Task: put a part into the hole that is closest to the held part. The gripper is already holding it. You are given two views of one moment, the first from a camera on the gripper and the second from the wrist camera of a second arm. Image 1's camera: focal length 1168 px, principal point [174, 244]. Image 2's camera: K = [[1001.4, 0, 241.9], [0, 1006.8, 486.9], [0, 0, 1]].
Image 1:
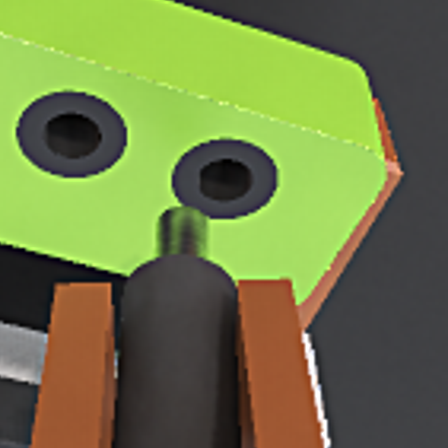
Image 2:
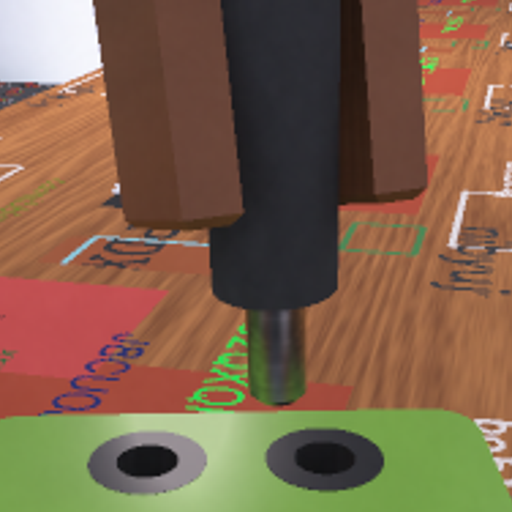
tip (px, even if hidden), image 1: [182, 220]
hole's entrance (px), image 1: [224, 180]
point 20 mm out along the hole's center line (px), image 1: [233, 315]
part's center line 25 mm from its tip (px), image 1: [177, 408]
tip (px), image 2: [278, 396]
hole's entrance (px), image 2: [324, 458]
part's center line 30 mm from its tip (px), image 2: [268, 54]
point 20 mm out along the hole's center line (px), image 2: [333, 264]
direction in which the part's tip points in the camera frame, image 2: [0.05, 0.84, 0.54]
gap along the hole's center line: 7.4 mm
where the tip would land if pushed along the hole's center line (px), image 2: [277, 463]
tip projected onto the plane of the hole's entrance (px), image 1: [181, 174]
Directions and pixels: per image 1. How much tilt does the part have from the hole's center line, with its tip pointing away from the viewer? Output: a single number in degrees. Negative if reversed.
1
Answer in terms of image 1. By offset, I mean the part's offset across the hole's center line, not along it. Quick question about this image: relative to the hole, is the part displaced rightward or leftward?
It's displaced leftward.
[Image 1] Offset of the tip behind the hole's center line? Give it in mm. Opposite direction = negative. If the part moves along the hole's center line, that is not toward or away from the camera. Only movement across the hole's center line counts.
-1.1
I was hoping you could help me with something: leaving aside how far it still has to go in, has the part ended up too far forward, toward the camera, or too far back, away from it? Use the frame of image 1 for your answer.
forward
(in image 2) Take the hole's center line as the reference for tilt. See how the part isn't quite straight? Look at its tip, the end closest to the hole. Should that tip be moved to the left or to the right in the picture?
Left
